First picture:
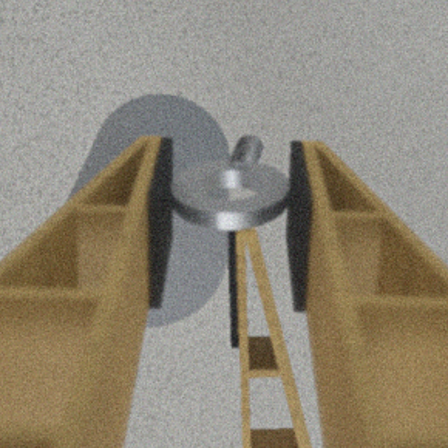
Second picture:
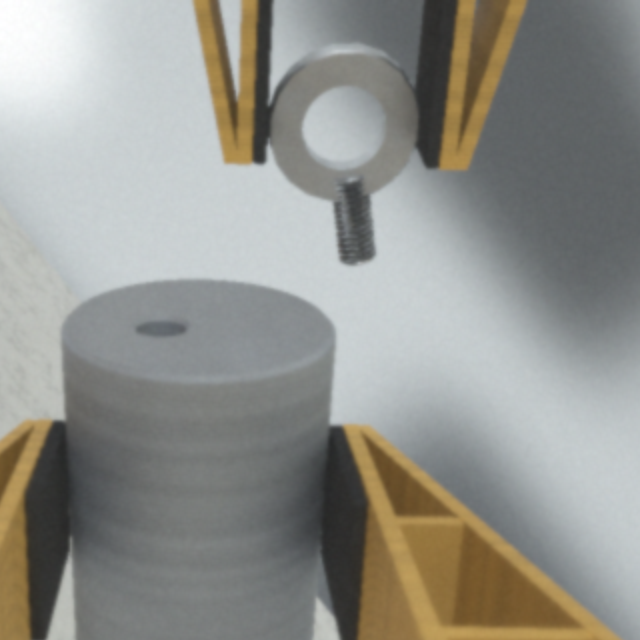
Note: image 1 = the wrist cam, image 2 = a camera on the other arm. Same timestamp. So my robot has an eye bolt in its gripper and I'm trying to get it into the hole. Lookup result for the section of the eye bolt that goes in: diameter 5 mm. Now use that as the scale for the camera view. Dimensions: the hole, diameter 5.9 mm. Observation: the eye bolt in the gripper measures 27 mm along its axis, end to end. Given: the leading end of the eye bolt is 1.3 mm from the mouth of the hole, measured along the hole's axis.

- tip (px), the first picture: (250, 147)
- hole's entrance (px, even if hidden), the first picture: (116, 260)
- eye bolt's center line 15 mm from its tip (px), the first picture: (233, 186)
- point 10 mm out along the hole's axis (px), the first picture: (109, 285)
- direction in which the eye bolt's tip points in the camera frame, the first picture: [0.17, -0.48, 0.86]
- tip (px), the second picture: (357, 257)
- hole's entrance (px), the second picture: (161, 325)
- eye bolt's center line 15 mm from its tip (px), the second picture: (345, 144)
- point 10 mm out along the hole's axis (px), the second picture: (160, 240)
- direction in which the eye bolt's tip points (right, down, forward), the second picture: [0.18, 0.80, 0.57]
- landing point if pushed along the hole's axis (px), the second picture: (356, 268)
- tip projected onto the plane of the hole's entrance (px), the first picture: (250, 144)
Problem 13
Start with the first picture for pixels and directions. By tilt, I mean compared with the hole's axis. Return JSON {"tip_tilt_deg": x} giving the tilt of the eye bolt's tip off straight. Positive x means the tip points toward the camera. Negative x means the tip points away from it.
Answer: {"tip_tilt_deg": 8}
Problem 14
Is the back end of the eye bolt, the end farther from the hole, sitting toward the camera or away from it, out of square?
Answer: Away from it
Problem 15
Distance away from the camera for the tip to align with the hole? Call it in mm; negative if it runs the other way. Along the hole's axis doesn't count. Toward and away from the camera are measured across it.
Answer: 26.0
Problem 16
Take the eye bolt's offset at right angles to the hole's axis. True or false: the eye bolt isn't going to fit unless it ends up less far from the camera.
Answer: False
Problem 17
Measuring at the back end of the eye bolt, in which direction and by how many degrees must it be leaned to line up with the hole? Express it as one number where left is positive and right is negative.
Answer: -10°
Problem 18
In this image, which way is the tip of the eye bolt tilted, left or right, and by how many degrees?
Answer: Right, 10 degrees
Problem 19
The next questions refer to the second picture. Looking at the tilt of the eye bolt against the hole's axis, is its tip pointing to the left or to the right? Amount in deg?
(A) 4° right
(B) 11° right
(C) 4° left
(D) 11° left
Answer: B
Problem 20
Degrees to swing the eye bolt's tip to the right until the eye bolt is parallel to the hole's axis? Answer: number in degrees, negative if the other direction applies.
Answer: -11
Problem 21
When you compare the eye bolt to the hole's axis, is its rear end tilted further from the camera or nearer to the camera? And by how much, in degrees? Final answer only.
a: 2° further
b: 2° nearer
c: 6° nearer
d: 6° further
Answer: c
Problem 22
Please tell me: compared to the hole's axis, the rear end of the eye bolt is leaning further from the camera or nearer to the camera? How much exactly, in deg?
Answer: 6° nearer
